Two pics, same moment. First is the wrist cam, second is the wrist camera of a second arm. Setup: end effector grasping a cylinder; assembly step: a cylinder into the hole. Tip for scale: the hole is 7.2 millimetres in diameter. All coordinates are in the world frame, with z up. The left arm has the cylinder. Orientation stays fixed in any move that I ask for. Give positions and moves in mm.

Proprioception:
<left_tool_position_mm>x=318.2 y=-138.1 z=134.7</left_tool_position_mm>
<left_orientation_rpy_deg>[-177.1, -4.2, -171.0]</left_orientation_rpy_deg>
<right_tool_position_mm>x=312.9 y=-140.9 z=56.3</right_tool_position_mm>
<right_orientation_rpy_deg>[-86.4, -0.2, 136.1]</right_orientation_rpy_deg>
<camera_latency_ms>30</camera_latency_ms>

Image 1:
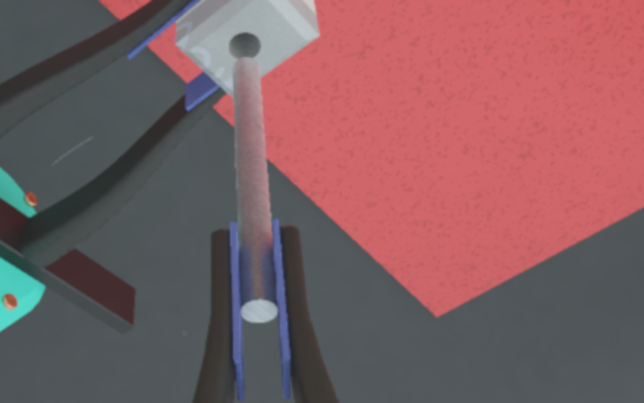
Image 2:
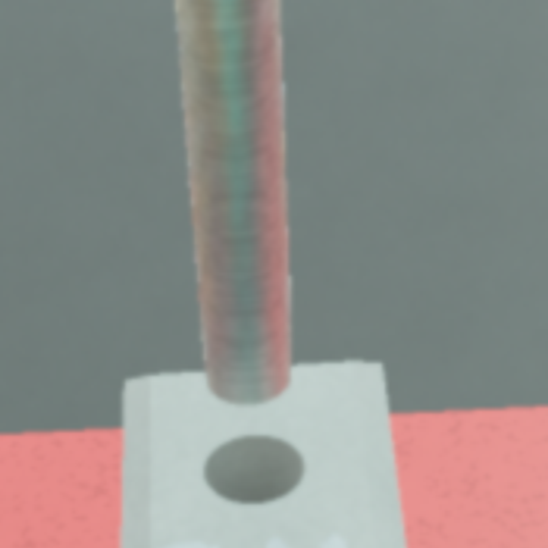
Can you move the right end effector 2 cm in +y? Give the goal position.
x=312.9 y=-120.9 z=56.3
